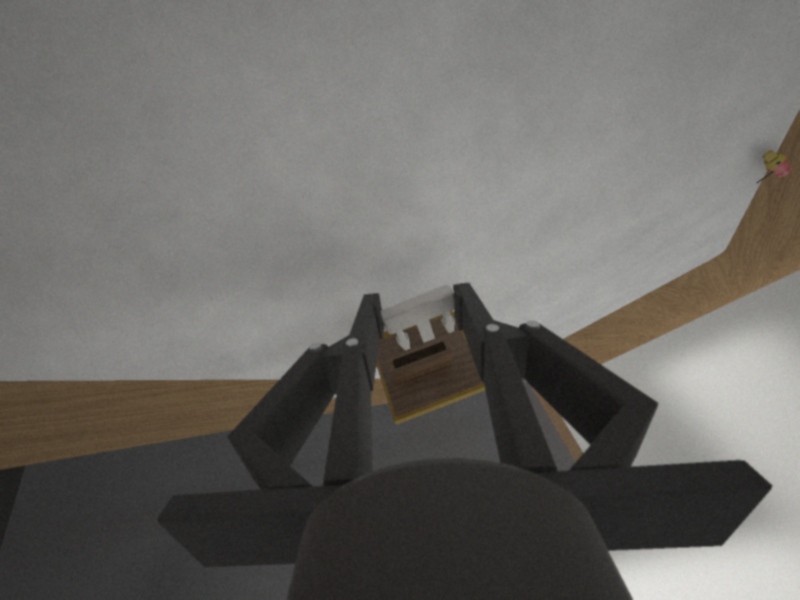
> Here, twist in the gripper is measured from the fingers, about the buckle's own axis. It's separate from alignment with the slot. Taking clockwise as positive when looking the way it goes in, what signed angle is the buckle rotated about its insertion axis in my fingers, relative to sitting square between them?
-13°
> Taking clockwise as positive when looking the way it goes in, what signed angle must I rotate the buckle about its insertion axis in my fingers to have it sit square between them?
13°
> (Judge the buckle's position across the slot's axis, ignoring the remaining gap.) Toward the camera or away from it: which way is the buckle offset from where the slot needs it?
Away
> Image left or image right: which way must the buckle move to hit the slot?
Image left
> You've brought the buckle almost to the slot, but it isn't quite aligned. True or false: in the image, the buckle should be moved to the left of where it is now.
True
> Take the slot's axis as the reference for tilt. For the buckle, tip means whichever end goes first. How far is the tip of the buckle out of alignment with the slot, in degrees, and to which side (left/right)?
8 degrees, right
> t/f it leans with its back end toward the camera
false
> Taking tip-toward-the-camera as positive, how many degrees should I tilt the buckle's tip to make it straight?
-11 degrees
